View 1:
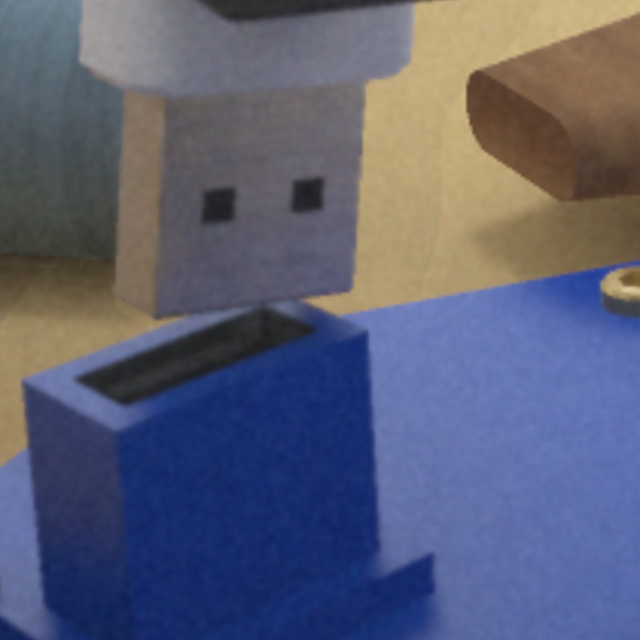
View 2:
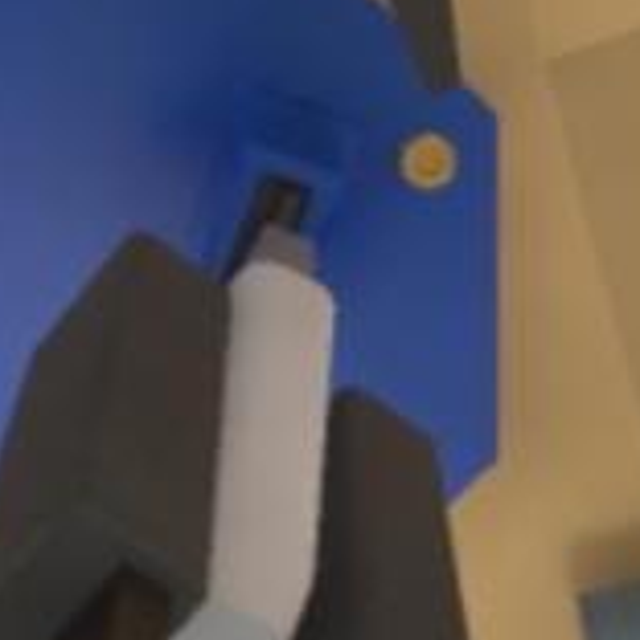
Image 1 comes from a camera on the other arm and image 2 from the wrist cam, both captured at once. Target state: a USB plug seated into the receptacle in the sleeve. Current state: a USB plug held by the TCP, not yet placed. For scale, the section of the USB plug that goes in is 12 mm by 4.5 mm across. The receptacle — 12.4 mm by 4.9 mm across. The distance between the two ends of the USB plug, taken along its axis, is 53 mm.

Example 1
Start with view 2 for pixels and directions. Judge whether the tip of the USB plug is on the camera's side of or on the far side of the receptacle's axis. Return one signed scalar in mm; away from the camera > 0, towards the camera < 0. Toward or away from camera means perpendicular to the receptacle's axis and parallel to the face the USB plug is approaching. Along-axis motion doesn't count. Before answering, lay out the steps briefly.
View 2: tip at [261, 288], receptacle at [264, 243]
View 1: tip at [235, 294], receptacle at [197, 354]
Let g be the gap along the axis, d the offset away from view 2's camera, and s the offset to the right in view 2
s ≈ 0.1 mm
In view 2 it looks 3.9 mm out along the axis: 0.29 g + 0.96 d = 3.9
In view 1 it looks 2.9 mm out along the axis: 0.91 g + 0.31 d + 0.27 s = 2.9
Solving: g = 2.0 mm, d = 3.5 mm
Final answer: 3.5
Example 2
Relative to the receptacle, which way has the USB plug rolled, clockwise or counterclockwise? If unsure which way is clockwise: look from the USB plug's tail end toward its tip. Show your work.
Across its tip, its midline runs from [237, 277] to [284, 299]
Matched to the receptacle, that would run from [236, 279] to [286, 297]
So it's rolled about 7° clockwise
Final answer: Clockwise
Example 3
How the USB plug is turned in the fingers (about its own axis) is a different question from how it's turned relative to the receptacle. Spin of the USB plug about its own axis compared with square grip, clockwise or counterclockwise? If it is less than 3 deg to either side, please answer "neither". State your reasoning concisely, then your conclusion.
Across its tip, its midline runs from [237, 277] to [284, 299]
Square in the fingers, that would run from [240, 273] to [281, 303]
So it's rolled about 12° counterclockwise
Final answer: Counterclockwise
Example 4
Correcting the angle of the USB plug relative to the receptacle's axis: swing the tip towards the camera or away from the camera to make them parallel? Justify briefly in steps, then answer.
Tip at [261, 288]
30 mm back along its center line: [228, 480]
If it were straight, that would be at [247, 424]
The difference has a component of 59.8 px away from the camera
At about 13.18 px/mm, that's 59.8 / 13.18 = 4.5 mm
Its tail end leans asin(4.5 / 30) = 9° that way, so its tip points towards the camera
Final answer: Away
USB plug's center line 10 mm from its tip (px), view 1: [245, 108]
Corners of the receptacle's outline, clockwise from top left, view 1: [69, 378], [264, 304], [321, 330], [124, 408]
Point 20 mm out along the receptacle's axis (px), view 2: [256, 319]
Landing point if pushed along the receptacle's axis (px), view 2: [261, 281]
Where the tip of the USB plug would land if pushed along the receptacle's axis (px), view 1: [237, 328]
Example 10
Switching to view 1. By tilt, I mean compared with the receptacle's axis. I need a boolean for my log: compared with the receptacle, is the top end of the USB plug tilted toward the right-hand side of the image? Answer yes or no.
yes
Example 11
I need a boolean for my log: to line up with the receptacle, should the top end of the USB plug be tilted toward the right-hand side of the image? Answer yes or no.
no
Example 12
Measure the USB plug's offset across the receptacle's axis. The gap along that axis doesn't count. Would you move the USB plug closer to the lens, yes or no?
Yes
